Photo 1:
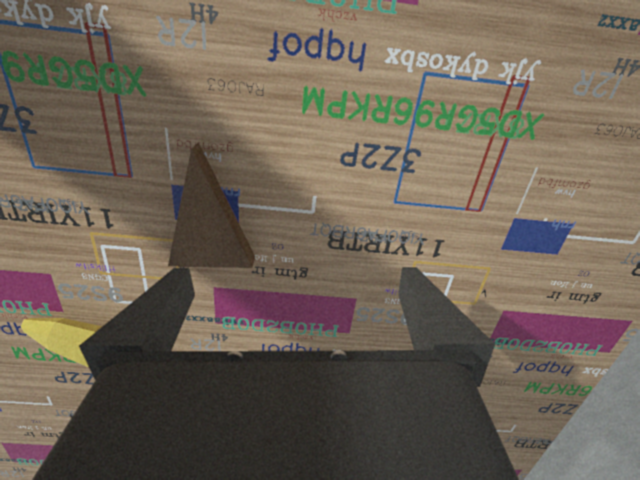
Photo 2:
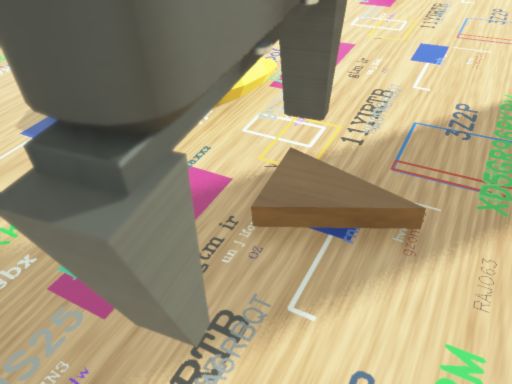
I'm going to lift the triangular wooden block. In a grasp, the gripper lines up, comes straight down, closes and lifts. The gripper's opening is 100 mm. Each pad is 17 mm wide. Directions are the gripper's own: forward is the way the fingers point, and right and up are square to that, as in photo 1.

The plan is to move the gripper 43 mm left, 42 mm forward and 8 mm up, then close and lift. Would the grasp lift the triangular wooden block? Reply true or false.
true

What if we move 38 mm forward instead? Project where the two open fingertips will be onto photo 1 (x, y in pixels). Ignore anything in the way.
(212, 241) and (386, 241)

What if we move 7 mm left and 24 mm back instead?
(157, 316) and (394, 315)

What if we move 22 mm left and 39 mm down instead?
(164, 339) and (351, 339)

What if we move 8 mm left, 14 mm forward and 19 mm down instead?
(191, 294) and (375, 293)

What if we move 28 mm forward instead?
(207, 250) and (389, 249)

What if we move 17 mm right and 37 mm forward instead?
(242, 241) and (416, 241)

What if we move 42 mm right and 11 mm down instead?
(281, 299) and (481, 298)
